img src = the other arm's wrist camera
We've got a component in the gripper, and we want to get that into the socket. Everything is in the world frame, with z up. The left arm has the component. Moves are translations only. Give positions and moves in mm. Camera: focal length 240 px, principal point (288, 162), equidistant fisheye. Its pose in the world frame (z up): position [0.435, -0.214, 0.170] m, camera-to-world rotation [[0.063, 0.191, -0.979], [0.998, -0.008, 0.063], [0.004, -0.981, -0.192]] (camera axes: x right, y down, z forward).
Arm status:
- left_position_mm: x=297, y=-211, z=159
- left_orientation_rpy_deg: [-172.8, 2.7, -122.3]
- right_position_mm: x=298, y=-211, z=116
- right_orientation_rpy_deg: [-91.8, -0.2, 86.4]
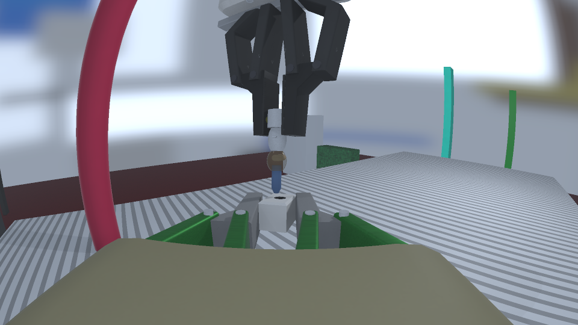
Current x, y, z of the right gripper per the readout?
x=298, y=-211, z=116

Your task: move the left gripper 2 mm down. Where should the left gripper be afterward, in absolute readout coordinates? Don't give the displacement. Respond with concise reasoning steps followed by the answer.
Now at x=297, y=-211, z=159
Move by x=0, y=0, z=-2
x: 297 + 0 = 297
y: -211 + 0 = -211
z: 159 - 2 = 157
Final answer: x=297, y=-211, z=157
